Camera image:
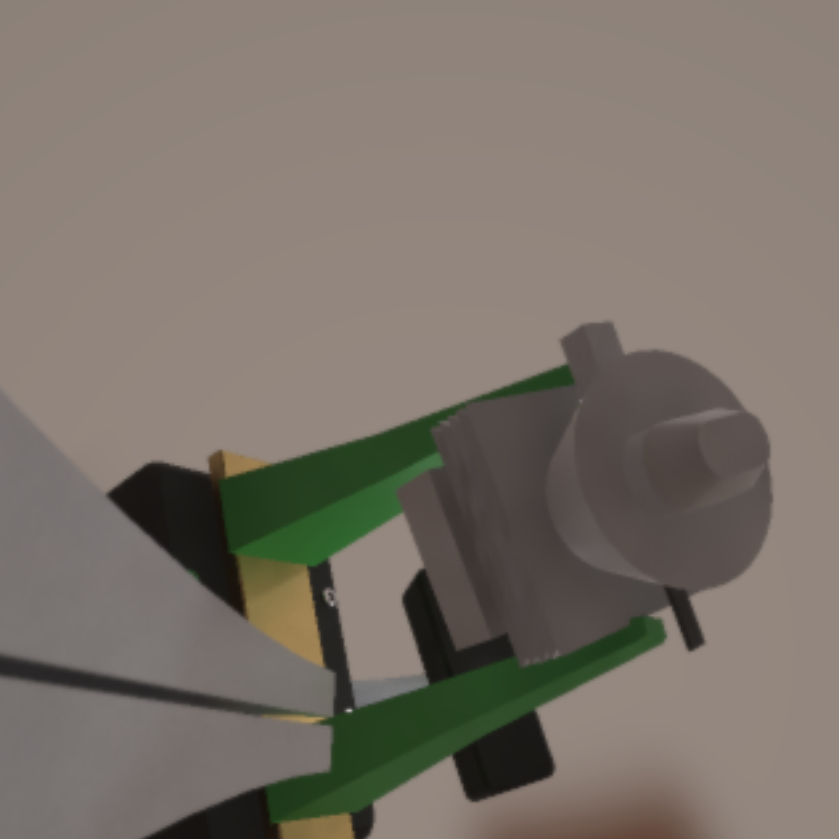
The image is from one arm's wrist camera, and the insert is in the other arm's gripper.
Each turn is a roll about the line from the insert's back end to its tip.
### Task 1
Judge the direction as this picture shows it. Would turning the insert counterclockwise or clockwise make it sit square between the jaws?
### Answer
Clockwise
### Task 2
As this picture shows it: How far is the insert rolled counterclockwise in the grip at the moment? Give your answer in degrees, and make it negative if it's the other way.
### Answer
16
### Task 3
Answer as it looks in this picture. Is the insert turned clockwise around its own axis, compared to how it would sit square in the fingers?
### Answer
No
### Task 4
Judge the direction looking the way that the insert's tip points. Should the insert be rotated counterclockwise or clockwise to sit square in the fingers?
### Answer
Counterclockwise
